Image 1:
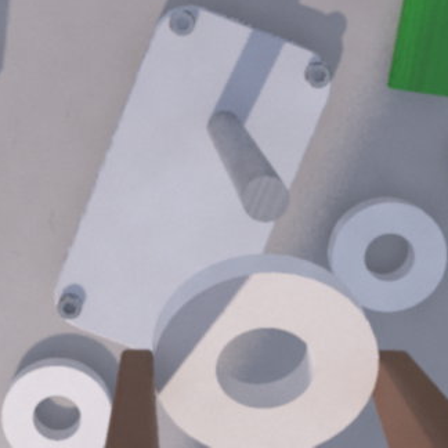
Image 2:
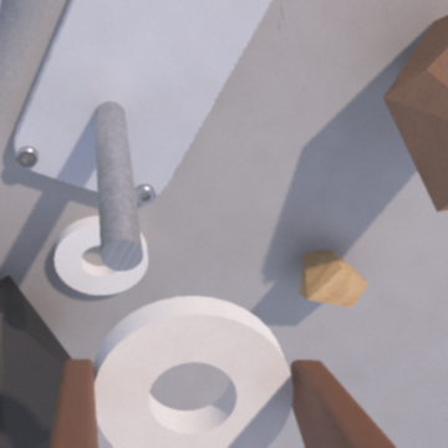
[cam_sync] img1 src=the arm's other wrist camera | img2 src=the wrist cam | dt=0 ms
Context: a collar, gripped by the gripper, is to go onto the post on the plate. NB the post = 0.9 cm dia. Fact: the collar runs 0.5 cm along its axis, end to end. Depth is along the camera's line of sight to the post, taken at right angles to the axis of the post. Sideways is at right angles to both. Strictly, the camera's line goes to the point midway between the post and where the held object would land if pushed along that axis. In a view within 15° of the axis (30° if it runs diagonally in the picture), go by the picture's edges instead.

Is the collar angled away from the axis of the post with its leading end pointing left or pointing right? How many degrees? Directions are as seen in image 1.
right, 5 degrees
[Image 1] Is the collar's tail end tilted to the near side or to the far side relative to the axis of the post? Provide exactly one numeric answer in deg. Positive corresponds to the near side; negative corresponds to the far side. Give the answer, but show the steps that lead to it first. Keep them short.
Leading end at (259, 345)
10 mm back along its center line: (272, 398)
If it were straight, that would be at (273, 385)
The difference has a component of 12.2 px to the far side
At about 7.3 px/mm, that's 12.2 / 7.3 = 1.7 mm
Its tail end leans asin(1.7 / 10) = 10° that way, so its leading end points to the near side
Answer: -10
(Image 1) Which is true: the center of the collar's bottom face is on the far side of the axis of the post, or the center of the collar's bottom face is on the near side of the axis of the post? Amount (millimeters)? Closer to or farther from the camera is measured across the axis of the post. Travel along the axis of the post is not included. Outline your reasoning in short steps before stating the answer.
Image 1: leading end at (259, 345), post at (265, 199)
Image 2: leading end at (187, 376), post at (121, 255)
Let g be the gap along the axis, d the offset away from image 1's camera, and s the offset to the right in image 1
s ≈ -10.8 mm
In image 1 it looks 17.0 mm out along the axis: 0.37 g + 0.93 d + 0.09 s = 17.0
In image 2 it looks 19.3 mm out along the axis: 0.68 g - 0.69 d + 0.23 s = 19.3
Solving: g = 36.8 mm, d = 4.7 mm
Answer: far side, 4.7 mm
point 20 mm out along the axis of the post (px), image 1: (289, 240)
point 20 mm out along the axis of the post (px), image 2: (128, 330)
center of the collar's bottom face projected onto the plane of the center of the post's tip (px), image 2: (161, 223)
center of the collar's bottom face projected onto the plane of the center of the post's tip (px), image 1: (223, 244)
